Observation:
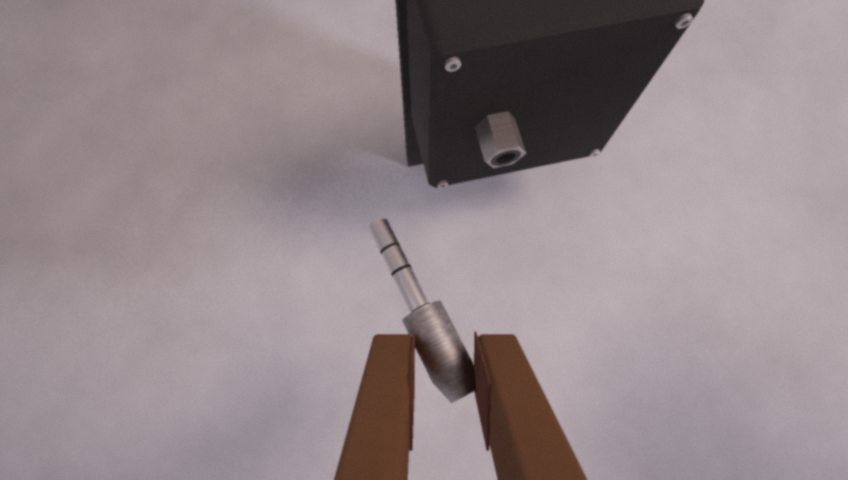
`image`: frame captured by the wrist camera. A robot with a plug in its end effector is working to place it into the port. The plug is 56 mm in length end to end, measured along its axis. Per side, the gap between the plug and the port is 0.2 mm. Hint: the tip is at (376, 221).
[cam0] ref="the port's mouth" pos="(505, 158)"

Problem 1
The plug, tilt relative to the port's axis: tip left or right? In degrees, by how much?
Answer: Left, 14.0°
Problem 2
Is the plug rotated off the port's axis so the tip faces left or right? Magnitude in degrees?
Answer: Left, 14.0°
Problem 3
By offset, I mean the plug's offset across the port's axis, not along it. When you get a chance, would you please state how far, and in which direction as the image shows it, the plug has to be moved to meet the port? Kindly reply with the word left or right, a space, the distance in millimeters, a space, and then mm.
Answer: right 43.9 mm
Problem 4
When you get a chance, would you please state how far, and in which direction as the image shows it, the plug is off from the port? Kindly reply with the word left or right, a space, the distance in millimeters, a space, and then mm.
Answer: left 43.9 mm
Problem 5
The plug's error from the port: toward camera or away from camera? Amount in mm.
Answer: Toward camera, 13.5 mm.
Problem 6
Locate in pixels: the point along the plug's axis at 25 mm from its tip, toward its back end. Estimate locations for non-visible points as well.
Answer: (413, 295)
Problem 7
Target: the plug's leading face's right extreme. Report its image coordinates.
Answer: (383, 218)
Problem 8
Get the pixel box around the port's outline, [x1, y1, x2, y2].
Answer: [495, 152, 515, 163]
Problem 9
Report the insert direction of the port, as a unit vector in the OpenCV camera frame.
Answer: [-0.22, -0.93, 0.31]
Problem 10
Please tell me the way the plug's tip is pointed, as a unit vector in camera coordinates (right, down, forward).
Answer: [-0.45, -0.85, 0.29]
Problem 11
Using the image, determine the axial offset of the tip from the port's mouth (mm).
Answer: 15.5 mm
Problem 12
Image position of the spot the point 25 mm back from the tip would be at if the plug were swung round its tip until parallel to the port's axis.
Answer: (393, 302)
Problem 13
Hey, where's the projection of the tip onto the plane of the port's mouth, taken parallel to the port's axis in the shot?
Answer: (367, 175)
